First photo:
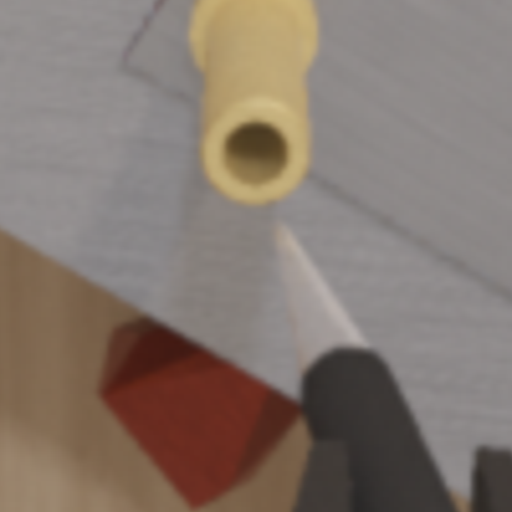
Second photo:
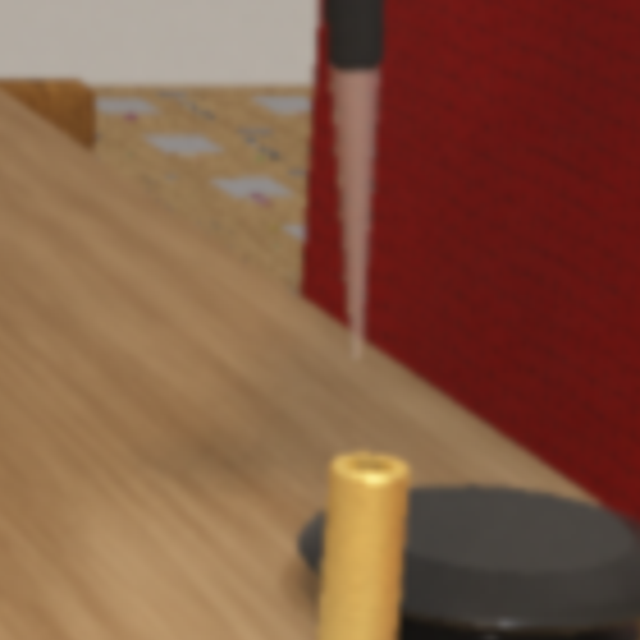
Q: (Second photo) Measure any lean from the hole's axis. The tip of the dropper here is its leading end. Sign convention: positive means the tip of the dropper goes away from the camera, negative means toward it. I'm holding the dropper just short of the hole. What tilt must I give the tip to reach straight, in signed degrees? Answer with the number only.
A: -6

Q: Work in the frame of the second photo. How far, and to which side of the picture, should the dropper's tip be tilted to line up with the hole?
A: 4° to the left

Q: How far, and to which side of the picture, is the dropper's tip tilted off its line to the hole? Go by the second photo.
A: 4° to the right

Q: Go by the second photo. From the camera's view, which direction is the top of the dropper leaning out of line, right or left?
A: Left

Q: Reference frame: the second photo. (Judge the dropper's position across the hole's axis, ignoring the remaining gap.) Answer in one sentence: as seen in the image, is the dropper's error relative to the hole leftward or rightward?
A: Its error is leftward.

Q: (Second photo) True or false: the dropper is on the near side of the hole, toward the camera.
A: False

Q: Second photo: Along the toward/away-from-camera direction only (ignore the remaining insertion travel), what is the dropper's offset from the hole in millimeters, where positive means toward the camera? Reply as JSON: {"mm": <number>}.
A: {"mm": -1.3}
